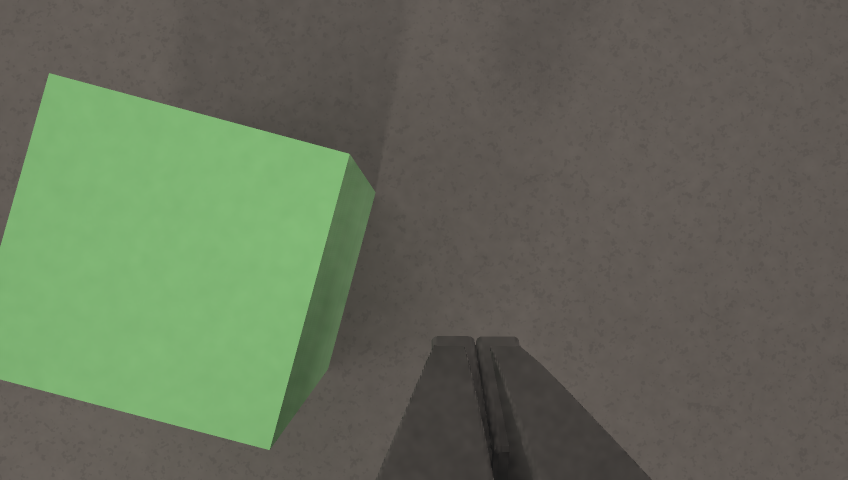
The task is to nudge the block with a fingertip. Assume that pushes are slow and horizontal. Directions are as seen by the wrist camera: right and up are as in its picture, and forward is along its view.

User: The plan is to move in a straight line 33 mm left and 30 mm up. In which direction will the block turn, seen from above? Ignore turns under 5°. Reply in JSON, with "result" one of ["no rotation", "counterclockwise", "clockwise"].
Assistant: {"result": "counterclockwise"}

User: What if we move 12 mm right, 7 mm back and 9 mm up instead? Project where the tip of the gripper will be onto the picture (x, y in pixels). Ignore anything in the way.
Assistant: [551, 339]

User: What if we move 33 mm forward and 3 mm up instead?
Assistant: [460, 337]

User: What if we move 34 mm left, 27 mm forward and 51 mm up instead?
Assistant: [301, 116]
